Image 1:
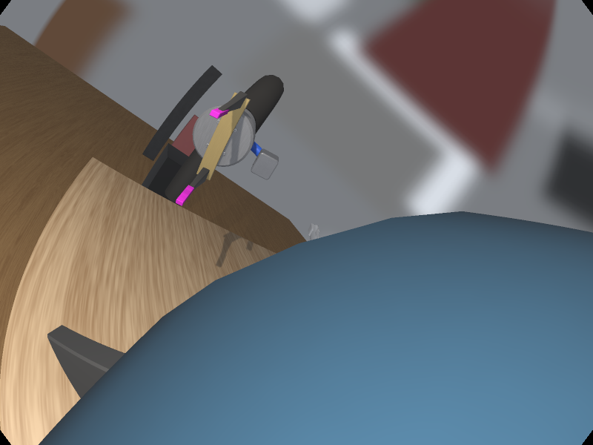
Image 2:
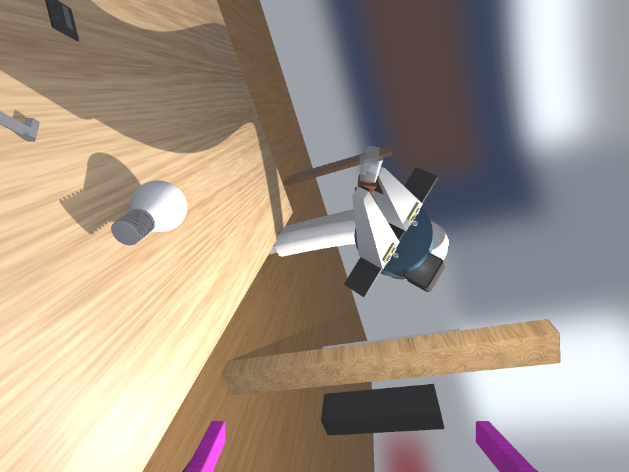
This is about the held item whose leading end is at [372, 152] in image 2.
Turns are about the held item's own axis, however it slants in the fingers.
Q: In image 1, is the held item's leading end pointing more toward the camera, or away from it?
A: Away

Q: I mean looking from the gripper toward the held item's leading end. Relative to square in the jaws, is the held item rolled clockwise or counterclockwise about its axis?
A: Clockwise
